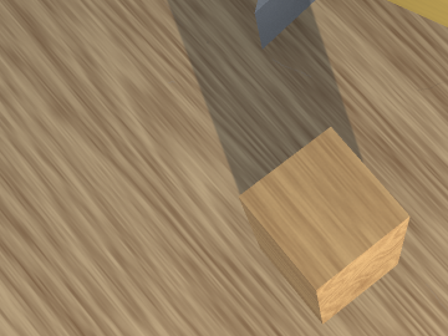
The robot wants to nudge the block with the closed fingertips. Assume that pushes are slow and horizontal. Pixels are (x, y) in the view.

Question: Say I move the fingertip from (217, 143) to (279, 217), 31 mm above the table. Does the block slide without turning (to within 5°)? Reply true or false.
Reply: false
